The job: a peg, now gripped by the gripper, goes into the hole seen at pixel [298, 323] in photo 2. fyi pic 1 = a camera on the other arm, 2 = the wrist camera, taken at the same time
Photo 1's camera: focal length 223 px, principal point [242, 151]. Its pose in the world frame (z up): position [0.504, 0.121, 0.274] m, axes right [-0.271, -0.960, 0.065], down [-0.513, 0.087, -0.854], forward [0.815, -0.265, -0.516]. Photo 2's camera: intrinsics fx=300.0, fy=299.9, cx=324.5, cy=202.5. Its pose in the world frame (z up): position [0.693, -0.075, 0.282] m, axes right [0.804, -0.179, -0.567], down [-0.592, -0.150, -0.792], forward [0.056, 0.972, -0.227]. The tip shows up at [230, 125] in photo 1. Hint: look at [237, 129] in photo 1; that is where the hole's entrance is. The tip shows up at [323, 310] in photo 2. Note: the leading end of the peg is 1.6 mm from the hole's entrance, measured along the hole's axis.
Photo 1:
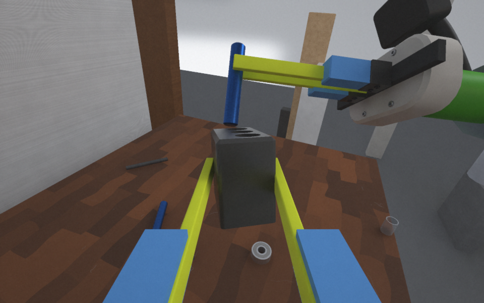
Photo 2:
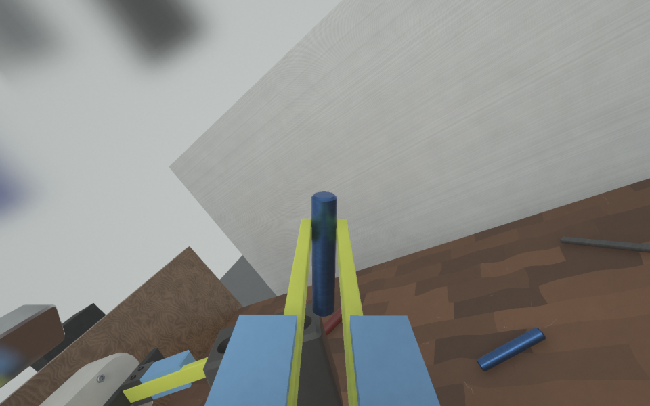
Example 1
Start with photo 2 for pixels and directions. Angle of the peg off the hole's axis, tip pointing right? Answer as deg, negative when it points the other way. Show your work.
Tip at [323, 310]
50 mm back along its center line: [323, 229]
If it were straight, that would be at [299, 227]
The difference has a component of 21.5 px right
At about 1.94 px/mm, that's 21.5 / 1.94 = 11.1 mm
Its rear end leans asin(11.1 / 50) = 13° that way, so its tip points left
Answer: -13

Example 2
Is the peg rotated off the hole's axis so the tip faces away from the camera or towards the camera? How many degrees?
Away, 12°

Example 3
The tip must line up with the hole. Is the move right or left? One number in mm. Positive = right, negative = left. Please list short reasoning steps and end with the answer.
Tip at [323, 310], hole at [298, 323]
Gap along the axis ≈ 1.6 mm
Pushed straight in, it lands at [324, 313]
Its miss has a component of 27.8 px right
Scale that way ≈ 1.83 px/mm
Offset = 27.8 / 1.83 = 15.2 mm
Answer: -15.2
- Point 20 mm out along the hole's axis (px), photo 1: [236, 102]
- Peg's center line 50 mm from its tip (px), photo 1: [236, 66]
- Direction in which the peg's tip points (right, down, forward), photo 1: [-0.10, 0.99, -0.07]
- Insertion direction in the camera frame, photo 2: [0.25, 0.95, 0.19]
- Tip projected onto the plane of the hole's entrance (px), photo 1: [230, 127]
